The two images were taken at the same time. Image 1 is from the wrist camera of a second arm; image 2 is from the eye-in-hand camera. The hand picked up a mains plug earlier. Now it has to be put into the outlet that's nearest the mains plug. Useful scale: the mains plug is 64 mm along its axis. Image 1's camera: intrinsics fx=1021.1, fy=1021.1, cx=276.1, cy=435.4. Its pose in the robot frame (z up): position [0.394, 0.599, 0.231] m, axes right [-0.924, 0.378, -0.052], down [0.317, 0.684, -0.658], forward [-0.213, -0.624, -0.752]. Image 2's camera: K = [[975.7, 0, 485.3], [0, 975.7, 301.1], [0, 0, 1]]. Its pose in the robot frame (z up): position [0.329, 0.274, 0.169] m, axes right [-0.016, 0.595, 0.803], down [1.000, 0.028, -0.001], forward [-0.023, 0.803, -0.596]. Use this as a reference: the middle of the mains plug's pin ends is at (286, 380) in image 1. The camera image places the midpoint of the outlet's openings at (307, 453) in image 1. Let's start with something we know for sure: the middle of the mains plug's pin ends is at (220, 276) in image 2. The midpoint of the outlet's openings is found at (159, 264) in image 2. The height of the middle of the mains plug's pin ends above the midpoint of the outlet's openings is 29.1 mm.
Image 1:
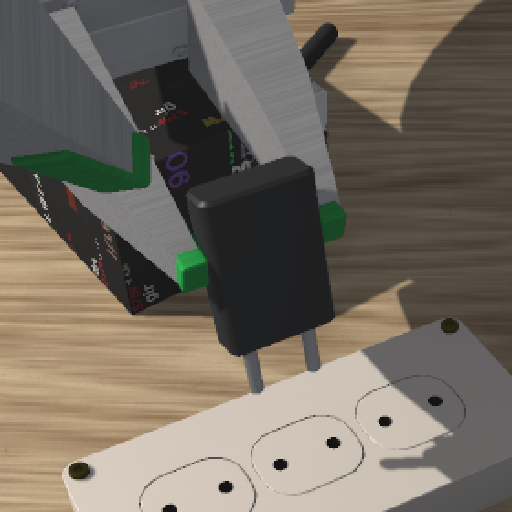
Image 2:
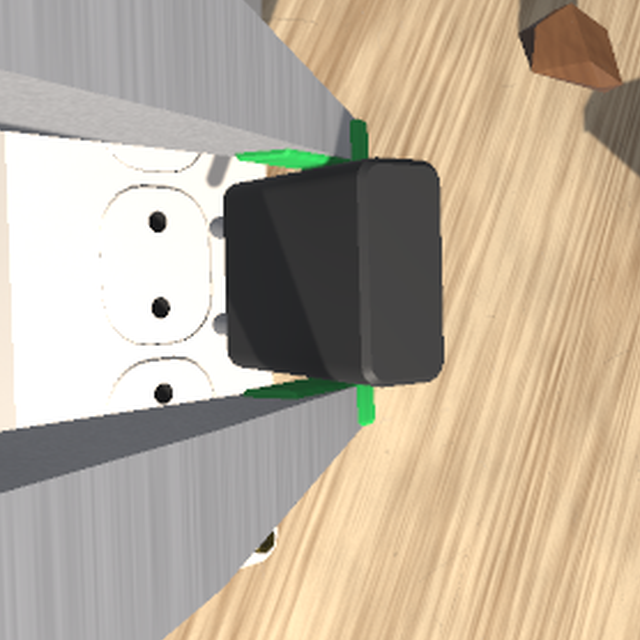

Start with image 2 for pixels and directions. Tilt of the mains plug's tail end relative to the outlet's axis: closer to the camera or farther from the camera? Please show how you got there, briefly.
Tip at (220, 276)
50 mm back along its center line: (354, 273)
If it were straight, that would be at (412, 271)
The difference has a component of 50.4 px closer to the camera
At about 4.17 px/mm, that's 50.4 / 4.17 = 12.1 mm
Its tail end leans asin(12.1 / 50) = 14° that way, so its tip points farther from the camera
Answer: closer
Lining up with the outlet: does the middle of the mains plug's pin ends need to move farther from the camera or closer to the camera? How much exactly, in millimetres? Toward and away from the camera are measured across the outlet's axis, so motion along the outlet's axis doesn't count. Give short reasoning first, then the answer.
Image 2: tip at (220, 276), outlet at (159, 264)
Image 1: tip at (286, 380), outlet at (307, 453)
Let g be the gap along the axis, d the offset away from image 2's camera, and s the offset downward in image 2
s ≈ 2.7 mm
In image 2 it looks 11.3 mm out along the axis: 0.57 g + 0.82 d - 0.01 s = 11.3
In image 1 it looks 22.4 mm out along the axis: 0.65 g - 0.69 d - 0.34 s = 22.4
Solving: g = 29.1 mm, d = -6.4 mm
Answer: farther, 6.4 mm
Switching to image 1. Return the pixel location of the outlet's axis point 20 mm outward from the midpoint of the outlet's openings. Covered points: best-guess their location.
(305, 411)
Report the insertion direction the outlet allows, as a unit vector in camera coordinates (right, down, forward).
[0.05, 0.66, 0.75]
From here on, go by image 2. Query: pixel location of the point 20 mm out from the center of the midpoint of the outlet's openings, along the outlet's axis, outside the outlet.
(217, 262)
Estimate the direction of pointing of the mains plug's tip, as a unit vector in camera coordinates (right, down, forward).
[-0.64, -0.01, 0.77]
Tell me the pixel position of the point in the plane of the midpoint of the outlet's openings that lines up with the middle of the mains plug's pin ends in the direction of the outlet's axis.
(133, 278)
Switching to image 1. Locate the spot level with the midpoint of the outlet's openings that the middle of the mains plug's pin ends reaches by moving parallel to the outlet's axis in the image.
(290, 443)
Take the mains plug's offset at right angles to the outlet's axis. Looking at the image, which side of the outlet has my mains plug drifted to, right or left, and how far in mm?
Left, 5.3 mm
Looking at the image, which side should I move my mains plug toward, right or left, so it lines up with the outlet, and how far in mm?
Right, 5.3 mm
